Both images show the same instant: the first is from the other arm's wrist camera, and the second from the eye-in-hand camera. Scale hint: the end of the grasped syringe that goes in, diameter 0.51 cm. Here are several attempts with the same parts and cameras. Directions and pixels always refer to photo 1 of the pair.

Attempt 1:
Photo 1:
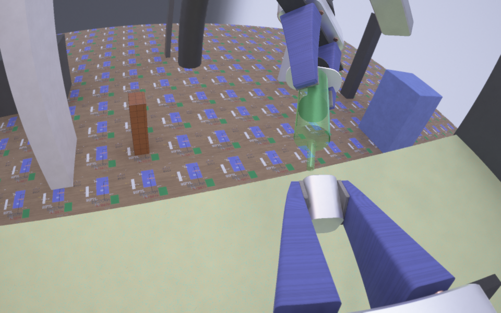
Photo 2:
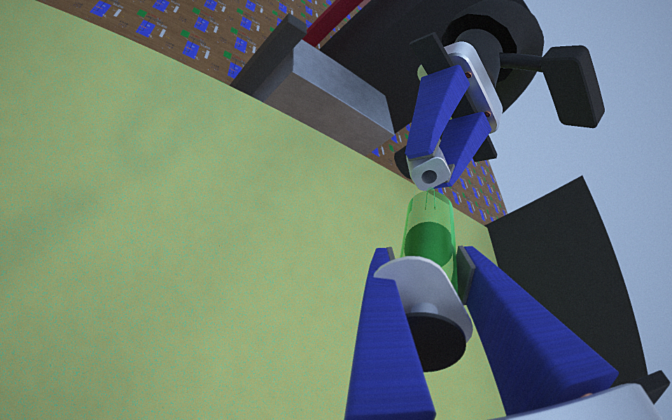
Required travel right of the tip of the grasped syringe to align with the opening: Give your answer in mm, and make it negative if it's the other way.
1

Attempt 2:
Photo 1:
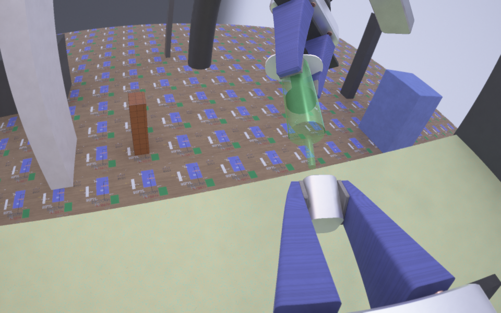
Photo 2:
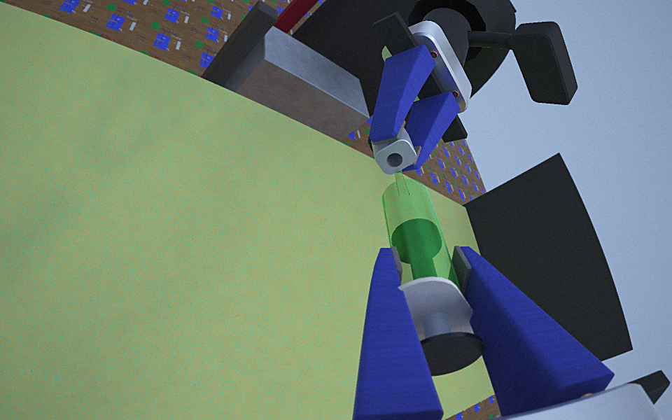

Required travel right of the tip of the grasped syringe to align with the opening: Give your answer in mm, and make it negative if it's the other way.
0

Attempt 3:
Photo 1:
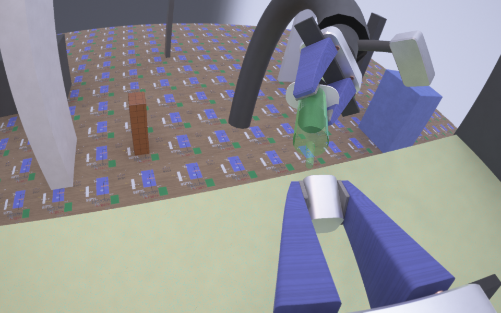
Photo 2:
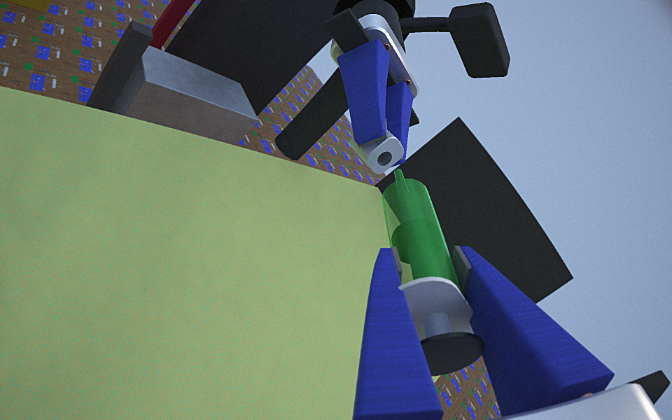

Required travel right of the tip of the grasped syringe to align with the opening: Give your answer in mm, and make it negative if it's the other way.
1
